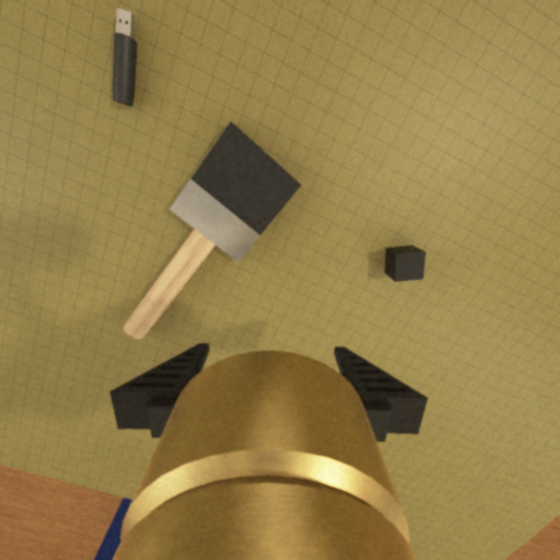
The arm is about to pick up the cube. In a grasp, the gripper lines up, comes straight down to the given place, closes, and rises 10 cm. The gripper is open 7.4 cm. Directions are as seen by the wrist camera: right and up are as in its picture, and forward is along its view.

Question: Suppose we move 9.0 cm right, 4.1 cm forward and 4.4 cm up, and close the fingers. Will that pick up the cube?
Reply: Yes
